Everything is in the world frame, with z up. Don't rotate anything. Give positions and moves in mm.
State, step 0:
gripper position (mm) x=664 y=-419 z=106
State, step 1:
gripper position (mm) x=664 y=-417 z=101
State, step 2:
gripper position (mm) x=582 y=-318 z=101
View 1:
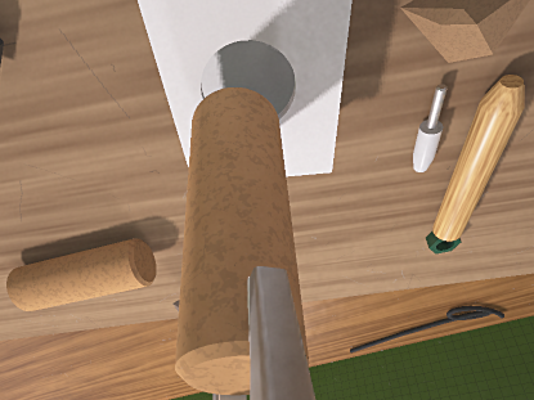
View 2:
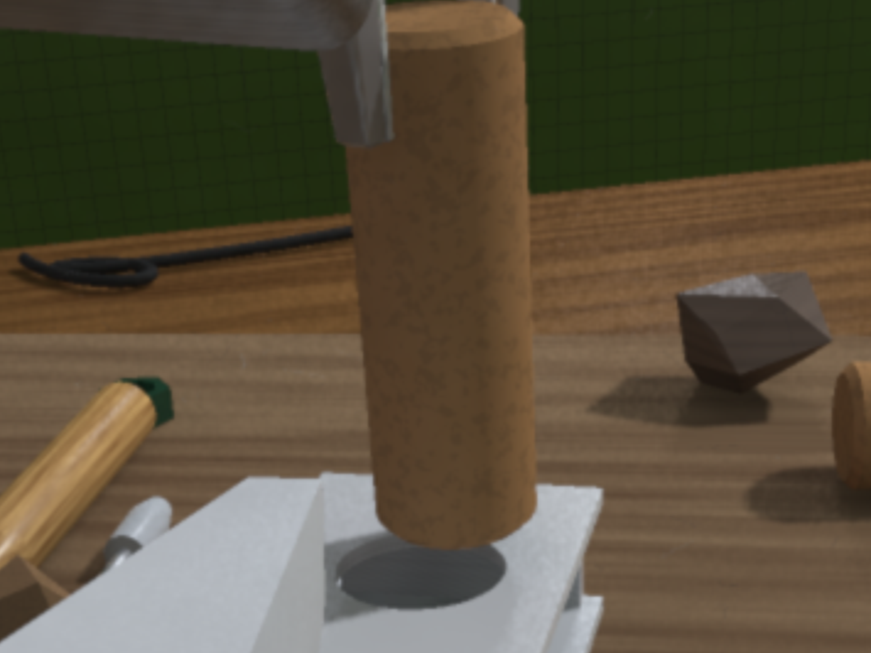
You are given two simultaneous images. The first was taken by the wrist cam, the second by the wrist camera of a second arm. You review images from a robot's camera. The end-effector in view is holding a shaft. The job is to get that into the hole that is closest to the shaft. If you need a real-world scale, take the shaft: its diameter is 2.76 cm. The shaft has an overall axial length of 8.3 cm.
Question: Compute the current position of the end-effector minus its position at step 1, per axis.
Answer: x=-82 y=99 z=0
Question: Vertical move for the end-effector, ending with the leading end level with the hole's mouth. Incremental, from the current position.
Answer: x=0 y=0 z=-7
